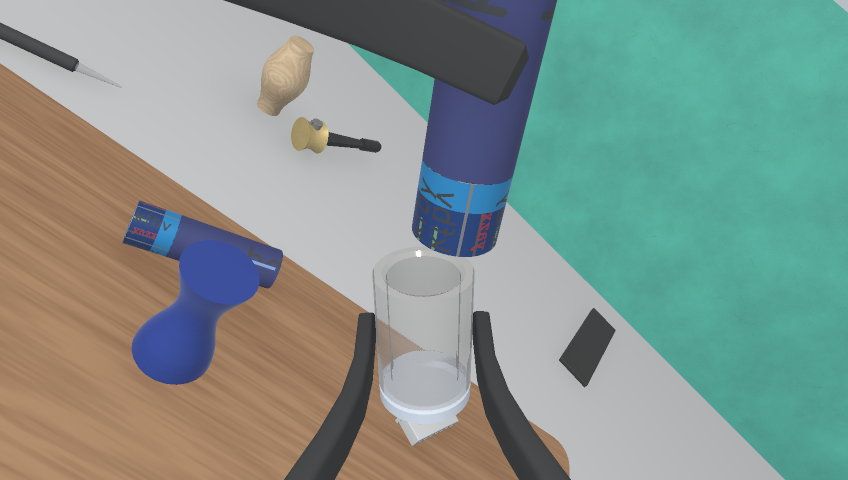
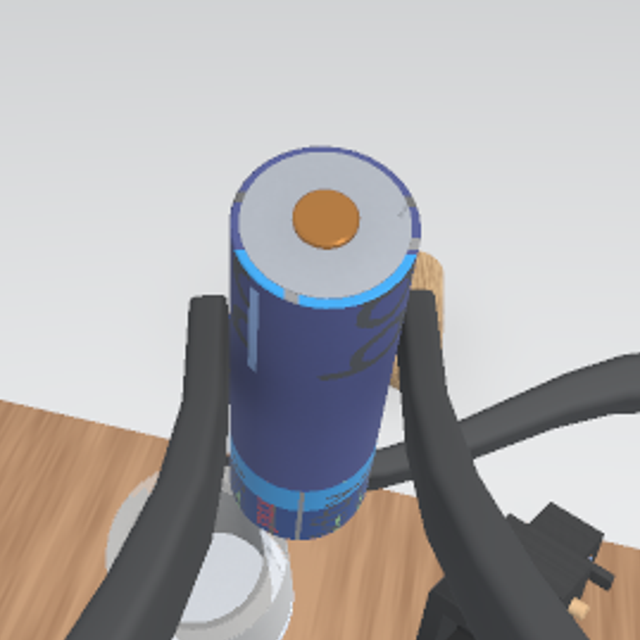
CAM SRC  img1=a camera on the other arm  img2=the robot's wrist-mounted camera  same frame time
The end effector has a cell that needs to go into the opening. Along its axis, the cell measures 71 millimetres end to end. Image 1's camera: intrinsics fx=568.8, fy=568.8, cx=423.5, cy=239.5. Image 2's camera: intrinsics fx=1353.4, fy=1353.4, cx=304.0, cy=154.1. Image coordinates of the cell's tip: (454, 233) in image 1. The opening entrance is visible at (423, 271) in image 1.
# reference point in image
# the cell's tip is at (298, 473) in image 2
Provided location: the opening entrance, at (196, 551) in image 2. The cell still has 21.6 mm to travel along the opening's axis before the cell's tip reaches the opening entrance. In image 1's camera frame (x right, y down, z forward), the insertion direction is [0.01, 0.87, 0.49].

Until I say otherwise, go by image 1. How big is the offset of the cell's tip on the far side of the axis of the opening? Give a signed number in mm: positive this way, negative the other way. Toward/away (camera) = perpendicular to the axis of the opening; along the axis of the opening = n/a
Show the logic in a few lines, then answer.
Leading end at (454, 233), opening at (423, 271)
Gap along the axis ≈ 21.6 mm
Pushed straight in, it lands at (452, 305)
Its miss has a component of 34.1 px toward the camera
Scale that way ≈ 2.03 px/mm
Offset = 34.1 / 2.03 = 16.8 mm
=> -16.8

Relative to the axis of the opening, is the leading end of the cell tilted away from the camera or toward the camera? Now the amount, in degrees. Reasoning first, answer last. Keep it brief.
If it were straight, the cell would be seen about 62° from end-on
It's seen about 59° from end-on
Its tail end leans 62 - 59 = 3° toward the camera, so its leading end points away from the camera
=> Away, 3°

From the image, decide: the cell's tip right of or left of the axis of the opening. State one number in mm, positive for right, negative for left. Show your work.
Leading end at (454, 233), opening at (423, 271)
Gap along the axis ≈ 21.6 mm
Pushed straight in, it lands at (452, 305)
Its miss has a component of 29.3 px right
Scale that way ≈ 3.62 px/mm
Offset = 29.3 / 3.62 = 8.1 mm
=> 8.1

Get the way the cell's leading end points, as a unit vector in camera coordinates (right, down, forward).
[-0.14, 0.83, 0.53]

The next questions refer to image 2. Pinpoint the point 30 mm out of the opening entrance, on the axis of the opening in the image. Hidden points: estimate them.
(178, 511)

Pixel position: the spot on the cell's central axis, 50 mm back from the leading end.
(316, 311)

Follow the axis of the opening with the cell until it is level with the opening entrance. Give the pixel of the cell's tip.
(301, 504)

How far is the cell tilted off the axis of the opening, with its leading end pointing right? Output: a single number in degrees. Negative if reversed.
-3

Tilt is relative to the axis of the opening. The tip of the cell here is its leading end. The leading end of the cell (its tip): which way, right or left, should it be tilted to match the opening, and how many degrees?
Right, 3°

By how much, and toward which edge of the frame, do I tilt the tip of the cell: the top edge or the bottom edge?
9° toward the top edge

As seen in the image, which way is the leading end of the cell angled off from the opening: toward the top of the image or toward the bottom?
bottom
